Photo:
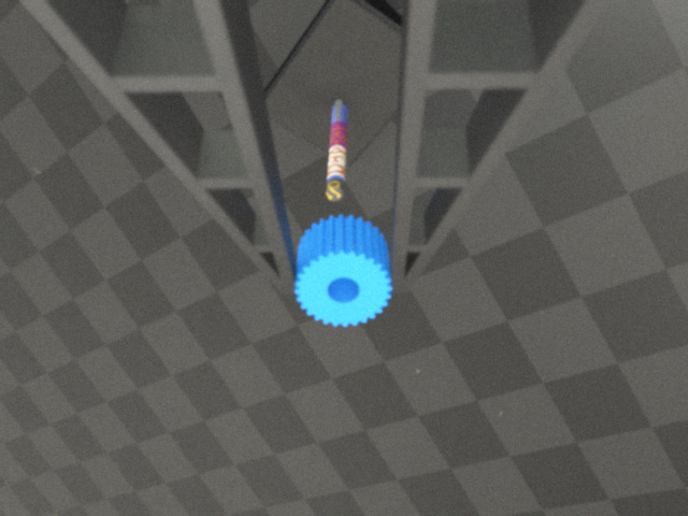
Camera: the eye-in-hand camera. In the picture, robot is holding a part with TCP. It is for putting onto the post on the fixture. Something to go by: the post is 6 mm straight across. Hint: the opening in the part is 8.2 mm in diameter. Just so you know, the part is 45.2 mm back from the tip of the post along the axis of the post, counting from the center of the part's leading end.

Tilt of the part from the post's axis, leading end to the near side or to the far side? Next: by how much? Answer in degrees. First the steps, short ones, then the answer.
If it were straight, the part would be seen about 43° from end-on
It's seen about 35° from end-on
Its back end leans 43 - 35 = 8° to the near side, so its leading end points to the far side
Final answer: 8 degrees to the far side
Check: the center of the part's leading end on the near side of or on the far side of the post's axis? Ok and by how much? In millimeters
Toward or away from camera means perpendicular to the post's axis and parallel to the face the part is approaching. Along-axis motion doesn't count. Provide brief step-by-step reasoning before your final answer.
Leading end at (343,252), post at (334,195)
Gap along the axis ≈ 45.2 mm
Pushed straight on, it lands at (347,155)
Its miss has a component of 40.8 px to the near side
Scale that way ≈ 2.46 px/mm
Offset = 40.8 / 2.46 = 16.6 mm
Final answer: 16.6 mm to the near side
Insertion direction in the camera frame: [0.03, -0.69, 0.73]
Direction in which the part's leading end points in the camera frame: [-0.01, -0.59, 0.81]
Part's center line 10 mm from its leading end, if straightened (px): (341,278)
